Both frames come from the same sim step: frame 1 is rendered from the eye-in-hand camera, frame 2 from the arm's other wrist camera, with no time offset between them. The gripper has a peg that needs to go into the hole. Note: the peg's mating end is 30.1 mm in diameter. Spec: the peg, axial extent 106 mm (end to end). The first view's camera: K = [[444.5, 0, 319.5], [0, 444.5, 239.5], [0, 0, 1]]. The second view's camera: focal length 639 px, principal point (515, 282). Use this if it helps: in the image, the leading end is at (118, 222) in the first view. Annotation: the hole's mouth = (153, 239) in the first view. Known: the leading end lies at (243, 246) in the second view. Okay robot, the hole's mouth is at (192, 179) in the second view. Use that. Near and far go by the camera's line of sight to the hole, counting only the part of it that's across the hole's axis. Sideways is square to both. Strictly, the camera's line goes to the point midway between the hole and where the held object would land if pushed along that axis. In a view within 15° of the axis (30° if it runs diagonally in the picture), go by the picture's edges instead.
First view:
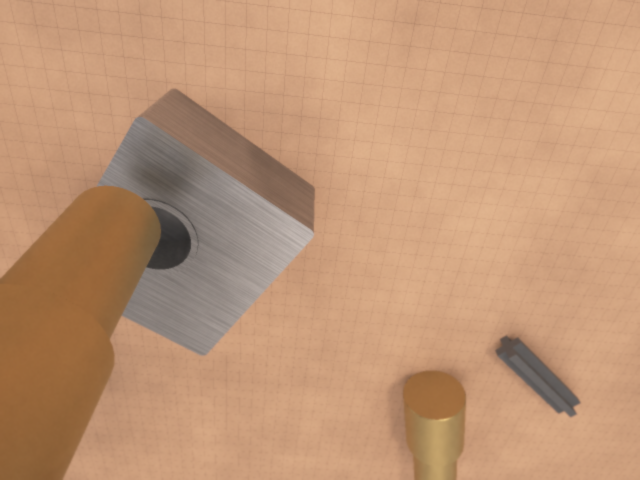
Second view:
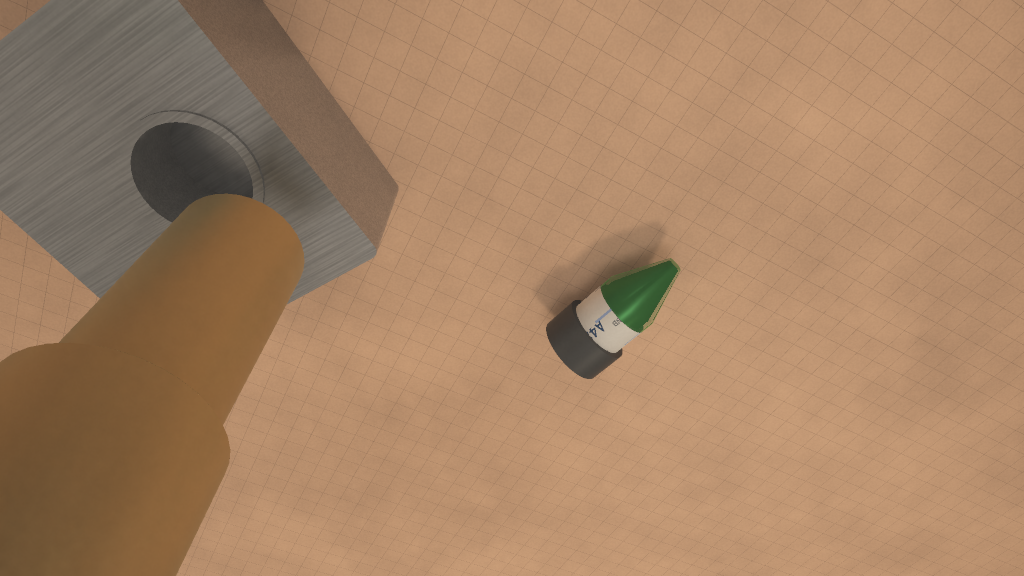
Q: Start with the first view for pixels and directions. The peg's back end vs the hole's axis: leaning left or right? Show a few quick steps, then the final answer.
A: Leading end at (118, 222)
50 mm back along its center line: (50, 319)
If it were straight, that would be at (42, 318)
The difference has a component of 7.2 px right
At about 4.27 px/mm, that's 7.2 / 4.27 = 1.7 mm
Its back end leans asin(1.7 / 50) = 2° that way, so its leading end points left
Final answer: right

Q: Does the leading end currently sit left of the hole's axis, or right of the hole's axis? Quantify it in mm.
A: left, 13.9 mm

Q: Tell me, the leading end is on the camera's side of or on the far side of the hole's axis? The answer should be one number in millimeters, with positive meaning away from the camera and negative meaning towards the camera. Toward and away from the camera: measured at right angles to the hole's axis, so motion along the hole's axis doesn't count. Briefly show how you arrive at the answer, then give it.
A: The first view: leading end at (118, 222), hole at (153, 239)
The second view: leading end at (243, 246), hole at (192, 179)
Let g be the gap along the axis, d the offset away from the first view's camera, and s the offset to the right in the first view
s ≈ -13.9 mm
In the first view it looks 0.5 mm out along the axis: 0.6 g + 0.8 d + 0.05 s = 0.5
In the second view it looks 18.3 mm across the axis (down is positive): -0.99 d - 0.17 s = 18.3
Solving: g = 23.5 mm, d = -16.1 mm
Final answer: -16.1
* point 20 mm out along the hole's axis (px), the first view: (136, 266)
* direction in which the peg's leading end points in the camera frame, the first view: [-0.04, -0.53, 0.85]
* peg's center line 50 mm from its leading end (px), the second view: (140, 391)
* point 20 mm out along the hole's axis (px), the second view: (157, 213)
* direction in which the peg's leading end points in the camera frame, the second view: [0.01, -0.56, 0.83]
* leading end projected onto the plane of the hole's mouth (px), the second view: (273, 204)
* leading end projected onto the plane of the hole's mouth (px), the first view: (141, 193)

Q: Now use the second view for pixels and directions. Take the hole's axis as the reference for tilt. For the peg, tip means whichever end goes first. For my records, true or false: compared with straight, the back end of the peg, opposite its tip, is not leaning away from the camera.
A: False

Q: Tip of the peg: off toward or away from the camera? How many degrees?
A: Toward, 2°

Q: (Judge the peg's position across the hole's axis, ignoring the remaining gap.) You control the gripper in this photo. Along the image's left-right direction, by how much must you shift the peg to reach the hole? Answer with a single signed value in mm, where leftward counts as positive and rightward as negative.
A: +19.2 mm
